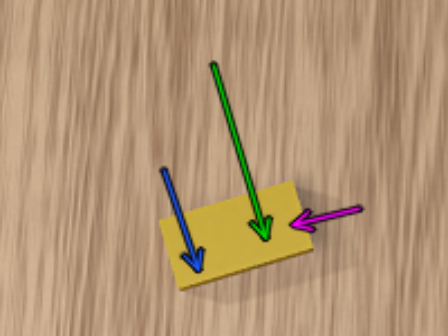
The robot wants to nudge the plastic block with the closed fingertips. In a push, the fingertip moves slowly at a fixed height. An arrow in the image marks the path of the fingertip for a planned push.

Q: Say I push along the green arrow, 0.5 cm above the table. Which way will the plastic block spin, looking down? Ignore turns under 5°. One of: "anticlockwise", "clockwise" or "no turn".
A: clockwise
